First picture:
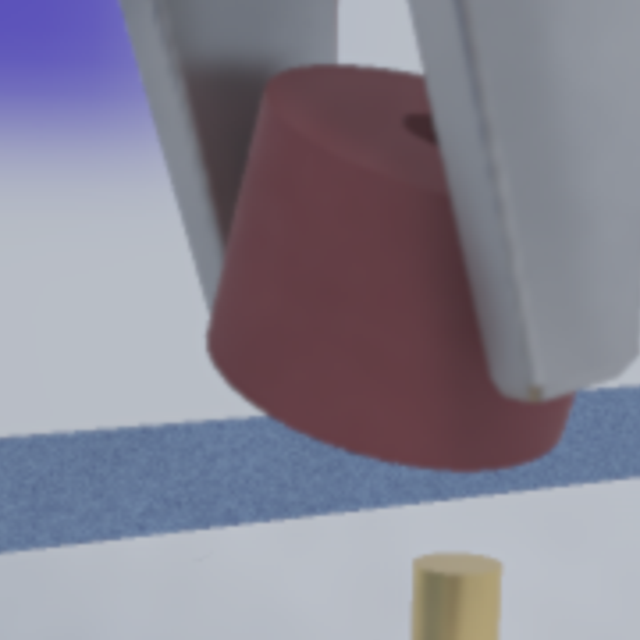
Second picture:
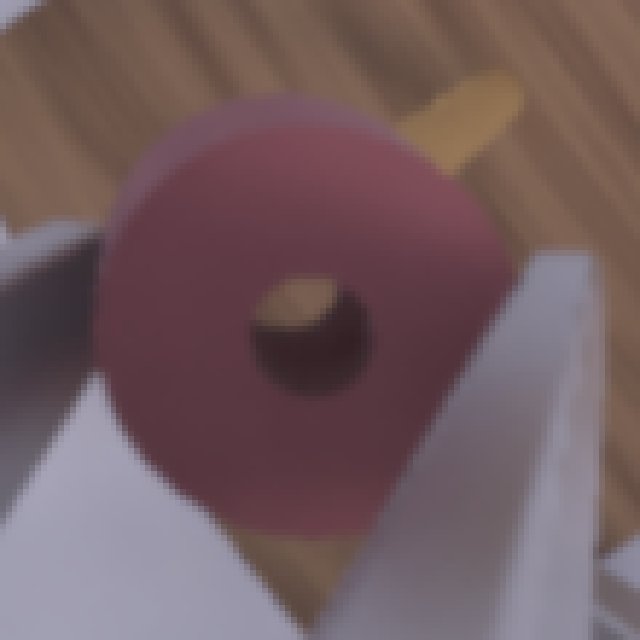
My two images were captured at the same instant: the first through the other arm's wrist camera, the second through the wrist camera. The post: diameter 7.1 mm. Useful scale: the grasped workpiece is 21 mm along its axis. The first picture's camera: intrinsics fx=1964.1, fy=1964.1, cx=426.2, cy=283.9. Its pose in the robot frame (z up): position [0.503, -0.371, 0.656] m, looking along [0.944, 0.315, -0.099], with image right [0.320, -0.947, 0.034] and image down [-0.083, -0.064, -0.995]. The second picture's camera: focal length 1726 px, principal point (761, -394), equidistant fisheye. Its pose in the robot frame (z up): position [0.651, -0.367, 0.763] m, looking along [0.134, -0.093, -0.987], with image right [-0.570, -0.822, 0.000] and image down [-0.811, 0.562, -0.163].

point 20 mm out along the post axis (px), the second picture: (314, 233)
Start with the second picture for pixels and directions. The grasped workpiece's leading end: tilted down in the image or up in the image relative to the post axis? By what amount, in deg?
down, 1°
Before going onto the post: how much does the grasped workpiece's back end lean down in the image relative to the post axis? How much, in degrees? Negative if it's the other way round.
-1
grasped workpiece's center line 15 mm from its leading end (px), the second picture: (304, 319)
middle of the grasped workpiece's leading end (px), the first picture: (385, 379)
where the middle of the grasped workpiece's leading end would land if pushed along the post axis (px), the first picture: (380, 559)
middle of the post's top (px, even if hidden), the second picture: (373, 189)
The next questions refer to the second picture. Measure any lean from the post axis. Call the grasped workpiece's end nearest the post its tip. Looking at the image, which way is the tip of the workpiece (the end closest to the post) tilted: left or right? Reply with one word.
left
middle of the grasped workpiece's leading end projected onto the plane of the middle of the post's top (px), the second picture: (330, 240)
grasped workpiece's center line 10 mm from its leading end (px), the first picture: (418, 264)
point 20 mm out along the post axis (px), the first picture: (466, 311)
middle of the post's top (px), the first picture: (457, 563)
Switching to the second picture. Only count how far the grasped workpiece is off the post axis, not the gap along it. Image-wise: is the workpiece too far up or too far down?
Too far down
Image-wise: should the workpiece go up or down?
Up
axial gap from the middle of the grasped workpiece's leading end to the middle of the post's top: 14 mm
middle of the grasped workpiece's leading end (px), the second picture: (285, 276)
